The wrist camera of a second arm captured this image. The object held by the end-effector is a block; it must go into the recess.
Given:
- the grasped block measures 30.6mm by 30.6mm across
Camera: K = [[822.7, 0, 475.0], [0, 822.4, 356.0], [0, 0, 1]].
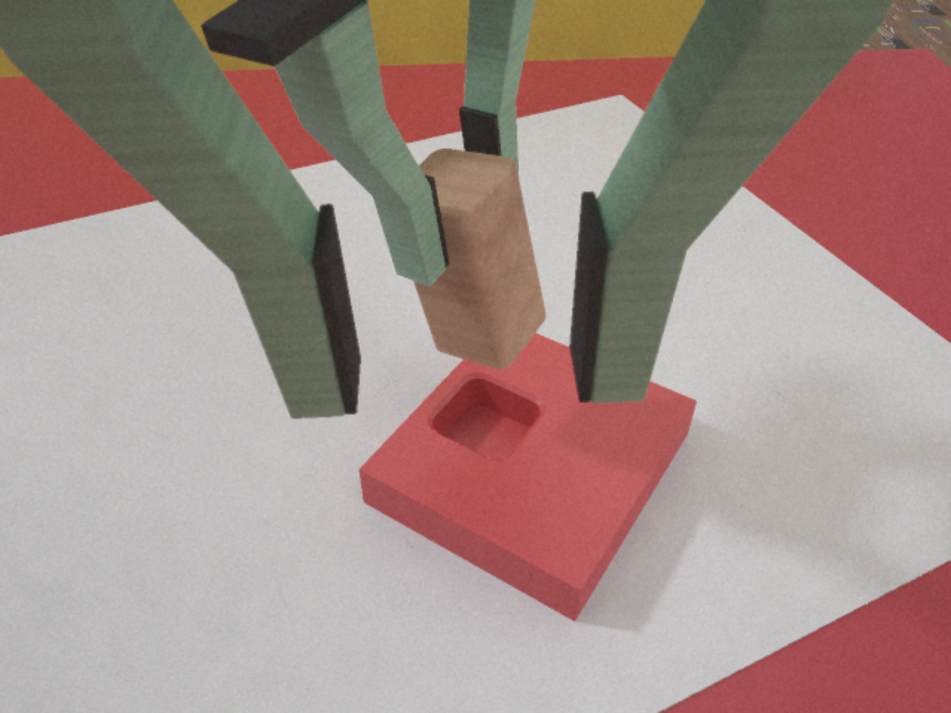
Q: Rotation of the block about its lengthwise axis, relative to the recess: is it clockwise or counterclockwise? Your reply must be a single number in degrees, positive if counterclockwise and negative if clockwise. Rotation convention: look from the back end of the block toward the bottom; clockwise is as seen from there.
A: 0

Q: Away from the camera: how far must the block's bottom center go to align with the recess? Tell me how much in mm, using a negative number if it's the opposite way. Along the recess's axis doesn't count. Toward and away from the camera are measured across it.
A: +1.1

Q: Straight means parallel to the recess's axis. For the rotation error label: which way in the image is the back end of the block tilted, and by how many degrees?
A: Left, 12°

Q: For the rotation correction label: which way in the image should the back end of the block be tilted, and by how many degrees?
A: Right, 12°

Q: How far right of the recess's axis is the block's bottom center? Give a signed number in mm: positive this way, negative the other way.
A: +0.7
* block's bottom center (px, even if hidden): (491, 331)
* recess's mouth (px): (486, 413)
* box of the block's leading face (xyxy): [432, 295, 549, 371]
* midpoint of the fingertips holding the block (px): (460, 228)
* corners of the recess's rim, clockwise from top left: (473, 371), (546, 404), (501, 461), (425, 423)
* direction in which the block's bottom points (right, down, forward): [0.21, 0.70, 0.68]
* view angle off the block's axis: 48 degrees
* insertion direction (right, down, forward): [-0.01, 0.72, 0.69]
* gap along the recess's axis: 42.8 mm
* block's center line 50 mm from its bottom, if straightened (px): (494, 207)
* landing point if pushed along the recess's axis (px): (488, 416)
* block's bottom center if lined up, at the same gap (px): (489, 329)
